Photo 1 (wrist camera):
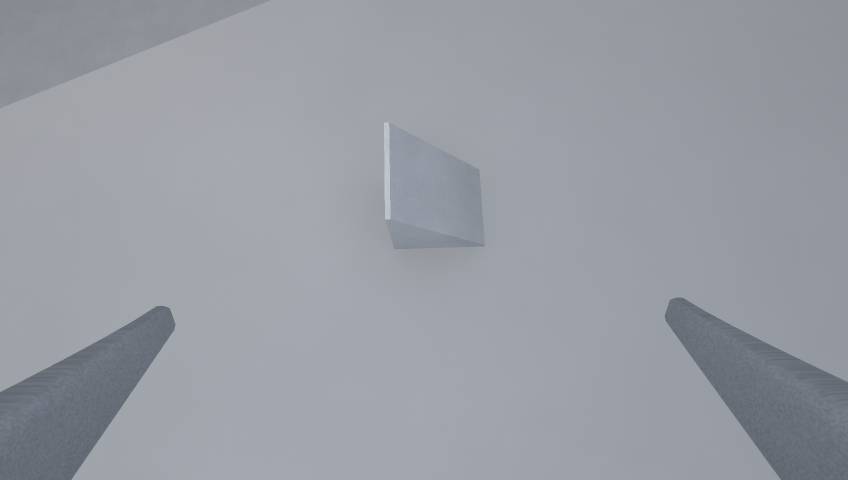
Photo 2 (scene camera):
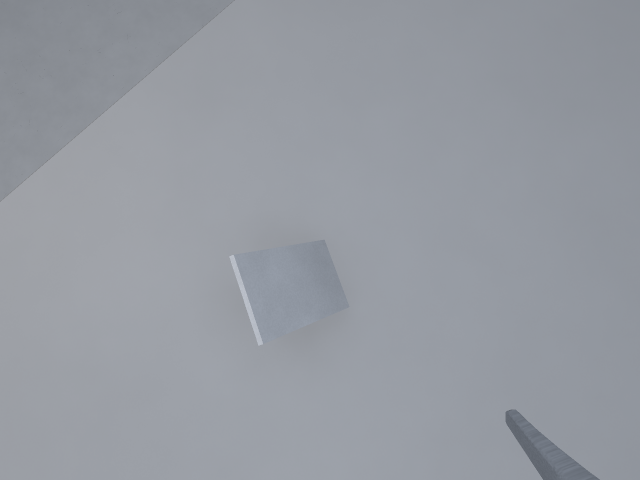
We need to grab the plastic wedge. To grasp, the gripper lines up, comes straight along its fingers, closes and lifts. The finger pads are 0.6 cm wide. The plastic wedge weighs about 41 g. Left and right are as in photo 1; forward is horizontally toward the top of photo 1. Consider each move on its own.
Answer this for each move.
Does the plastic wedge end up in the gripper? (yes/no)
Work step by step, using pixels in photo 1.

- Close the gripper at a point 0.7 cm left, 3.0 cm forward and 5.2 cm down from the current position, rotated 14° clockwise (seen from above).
Open fingertips: [260, 205] and [546, 270]
Their height above the table: 4.8 cm
Way in: clear.
Between the pads: nothing. They close 0.5 cm short of it.
Answer: no

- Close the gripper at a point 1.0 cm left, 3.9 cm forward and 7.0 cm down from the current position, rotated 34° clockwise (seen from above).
Open fingertips: [293, 161] and [509, 298]
Their height above the table: 3.0 cm
Way in: clear.
The fingers overlap it by 0.9 cm from their tips.
They meet a corner or a slope.
That's too steep for friction to hold.
Answer: no
